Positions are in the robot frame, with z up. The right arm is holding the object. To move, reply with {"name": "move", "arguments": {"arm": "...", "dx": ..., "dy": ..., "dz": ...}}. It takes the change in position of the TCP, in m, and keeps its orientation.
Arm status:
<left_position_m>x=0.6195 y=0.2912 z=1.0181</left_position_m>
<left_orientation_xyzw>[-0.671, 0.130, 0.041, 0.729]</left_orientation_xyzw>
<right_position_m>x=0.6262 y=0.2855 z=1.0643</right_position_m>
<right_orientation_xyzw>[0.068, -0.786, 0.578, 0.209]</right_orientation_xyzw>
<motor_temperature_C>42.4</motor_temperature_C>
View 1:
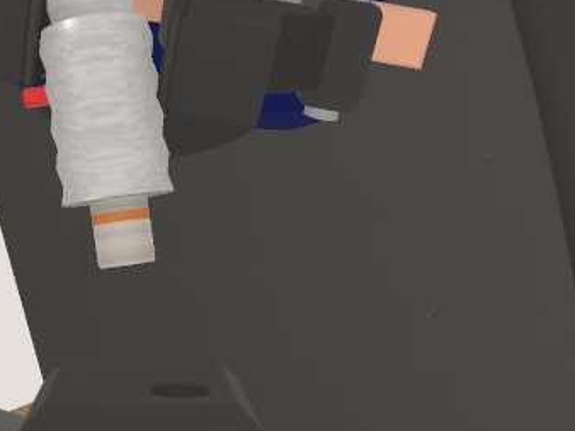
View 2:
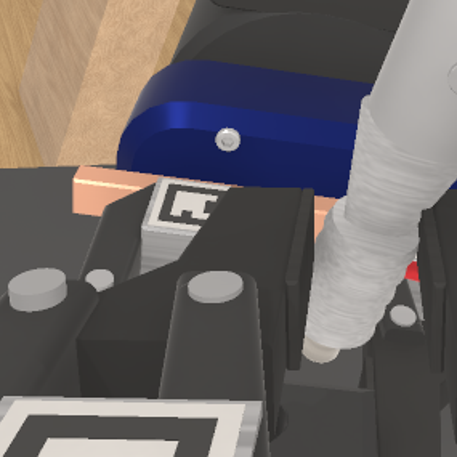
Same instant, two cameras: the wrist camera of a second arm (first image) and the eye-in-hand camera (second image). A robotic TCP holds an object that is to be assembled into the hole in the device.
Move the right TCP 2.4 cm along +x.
{"name": "move", "arguments": {"arm": "right", "dx": 0.0240, "dy": 0.0000, "dz": 0.0000}}
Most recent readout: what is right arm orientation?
[0.068, -0.786, 0.578, 0.209]
